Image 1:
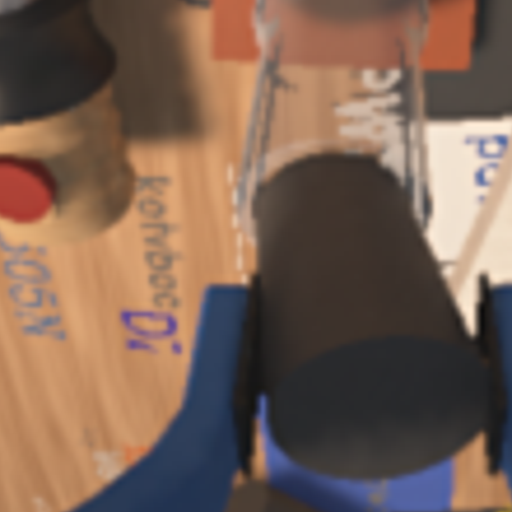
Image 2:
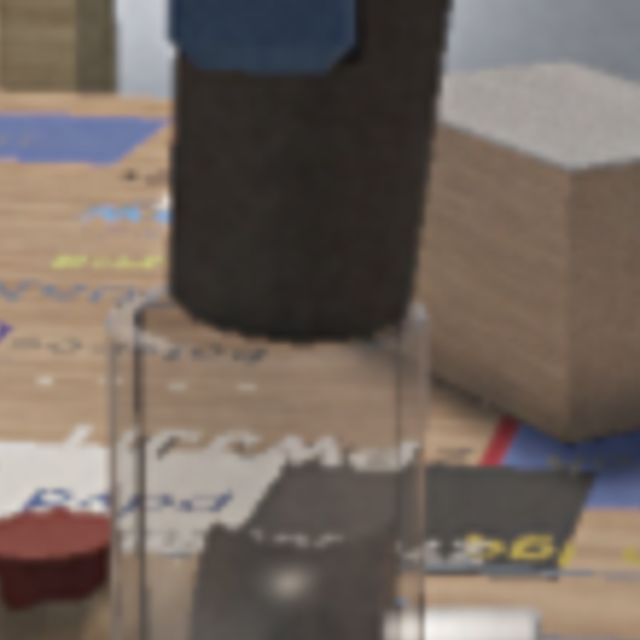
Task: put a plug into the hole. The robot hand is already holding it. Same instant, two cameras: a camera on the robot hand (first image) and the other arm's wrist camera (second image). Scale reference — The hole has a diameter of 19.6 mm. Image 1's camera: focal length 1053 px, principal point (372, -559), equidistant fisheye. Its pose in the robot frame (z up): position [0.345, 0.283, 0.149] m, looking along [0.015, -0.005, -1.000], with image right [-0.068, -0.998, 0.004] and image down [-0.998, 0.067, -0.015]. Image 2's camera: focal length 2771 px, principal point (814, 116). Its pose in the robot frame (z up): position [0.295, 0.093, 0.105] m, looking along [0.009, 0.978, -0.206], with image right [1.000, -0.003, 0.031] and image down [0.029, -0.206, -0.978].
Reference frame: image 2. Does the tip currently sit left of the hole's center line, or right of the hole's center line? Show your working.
Tip at (290, 289), hole at (267, 313)
Gap along the axis ≈ 1.9 mm
Pushed straight in, it lands at (291, 314)
Its miss has a component of 23.6 px right
Scale that way ≈ 13.57 px/mm
Offset = 23.6 / 13.57 = 1.7 mm
=> Right
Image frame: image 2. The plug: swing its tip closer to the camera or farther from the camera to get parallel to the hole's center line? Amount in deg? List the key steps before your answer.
If it were straight, the plug would be seen about 74° from end-on
It's seen about 64° from end-on
Its back end leans 74 - 64 = 10° closer to the camera, so its tip points farther from the camera
=> 10 deg closer
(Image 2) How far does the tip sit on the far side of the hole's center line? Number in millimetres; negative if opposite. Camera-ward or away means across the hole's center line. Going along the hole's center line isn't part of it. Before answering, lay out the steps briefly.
Image 2: tip at (290, 289), hole at (267, 313)
Image 1: tip at (332, 212), hole at (333, 213)
Let g be the gap along the axis, d the offset away from image 2's camera, and s the offset to the right in image 2
s ≈ 1.7 mm
In image 2 it looks 1.7 mm out along the axis: 0.96 g + 0.28 d = 1.7
In image 1 it looks -0.1 mm across the axis (right is positive): -0.96 d - 0.3 s = -0.1
Solving: g = 1.9 mm, d = -0.4 mm
=> -0.4
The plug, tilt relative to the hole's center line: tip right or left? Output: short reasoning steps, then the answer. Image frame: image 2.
Tip at (290, 289)
10 mm back along its center line: (301, 167)
If it were straight, that would be at (289, 159)
The difference has a component of 11.1 px right
At about 13.77 px/mm, that's 11.1 / 13.77 = 0.8 mm
Its back end leans asin(0.8 / 10) = 5° that way, so its tip points left
=> Left
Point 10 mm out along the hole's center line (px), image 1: (330, 266)
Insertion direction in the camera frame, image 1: [0.00, 0.02, 1.00]
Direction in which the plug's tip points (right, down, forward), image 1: [-0.15, 0.14, 0.98]
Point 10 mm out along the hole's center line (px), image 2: (266, 183)
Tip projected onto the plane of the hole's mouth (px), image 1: (332, 202)
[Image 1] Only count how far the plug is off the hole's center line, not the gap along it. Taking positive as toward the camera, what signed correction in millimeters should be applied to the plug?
-1.8 mm
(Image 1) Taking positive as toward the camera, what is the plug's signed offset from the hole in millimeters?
+1.8 mm
